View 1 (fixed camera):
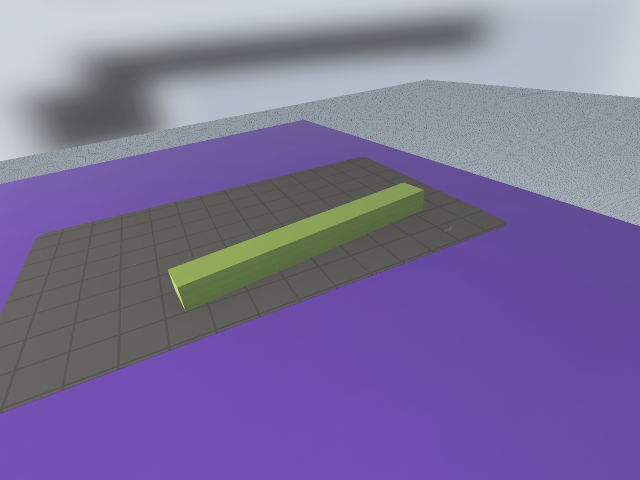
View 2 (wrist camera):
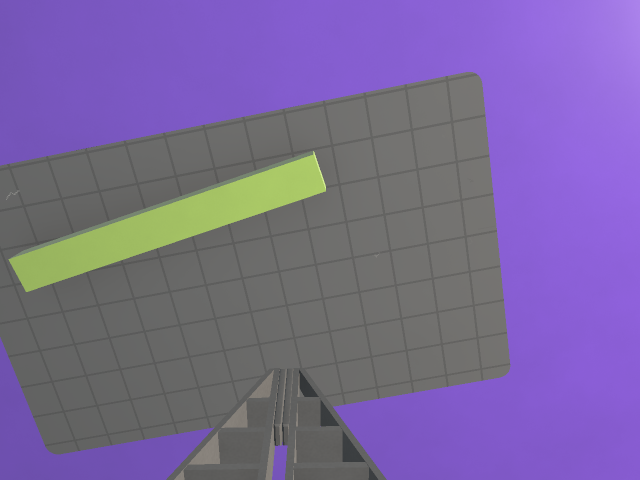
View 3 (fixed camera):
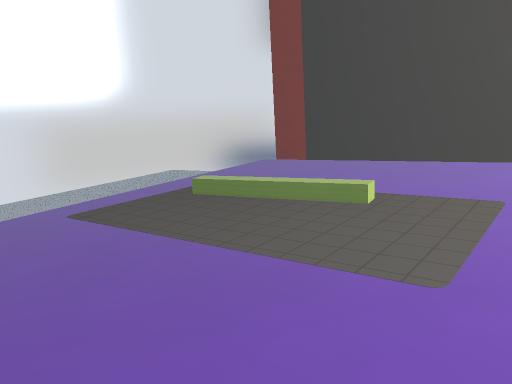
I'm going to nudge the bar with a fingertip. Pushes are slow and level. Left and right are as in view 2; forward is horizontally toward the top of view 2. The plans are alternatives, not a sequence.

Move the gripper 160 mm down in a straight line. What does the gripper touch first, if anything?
Nothing

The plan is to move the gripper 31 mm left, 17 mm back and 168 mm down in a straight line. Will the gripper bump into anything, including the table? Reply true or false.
false

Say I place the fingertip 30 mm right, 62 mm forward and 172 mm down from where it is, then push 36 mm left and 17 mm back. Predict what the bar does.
It slides along with almost no turn.

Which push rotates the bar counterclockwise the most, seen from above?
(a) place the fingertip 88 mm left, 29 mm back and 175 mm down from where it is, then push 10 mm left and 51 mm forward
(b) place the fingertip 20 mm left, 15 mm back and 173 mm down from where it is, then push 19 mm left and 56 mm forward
(b)
